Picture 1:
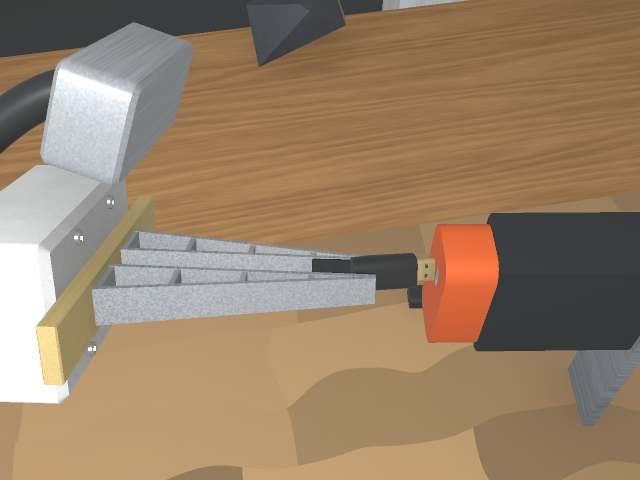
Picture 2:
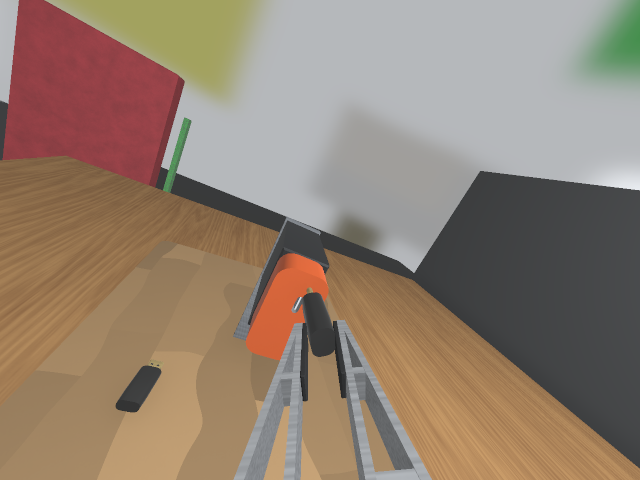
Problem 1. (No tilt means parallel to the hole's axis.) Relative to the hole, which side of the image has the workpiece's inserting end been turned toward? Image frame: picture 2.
Left
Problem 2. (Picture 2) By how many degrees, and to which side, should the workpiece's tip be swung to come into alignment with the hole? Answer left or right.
5 degrees, right
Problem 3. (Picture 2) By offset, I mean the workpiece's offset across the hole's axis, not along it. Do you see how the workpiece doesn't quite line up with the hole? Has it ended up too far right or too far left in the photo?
It's ended up too far right.
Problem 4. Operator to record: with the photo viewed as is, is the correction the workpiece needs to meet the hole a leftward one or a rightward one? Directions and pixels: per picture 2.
Leftward
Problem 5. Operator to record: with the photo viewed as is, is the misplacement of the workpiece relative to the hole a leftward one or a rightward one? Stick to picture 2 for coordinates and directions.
Rightward
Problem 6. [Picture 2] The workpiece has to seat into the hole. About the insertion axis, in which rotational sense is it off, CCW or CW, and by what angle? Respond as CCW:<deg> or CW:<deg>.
CCW:29
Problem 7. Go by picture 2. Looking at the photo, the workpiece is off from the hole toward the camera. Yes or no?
Yes
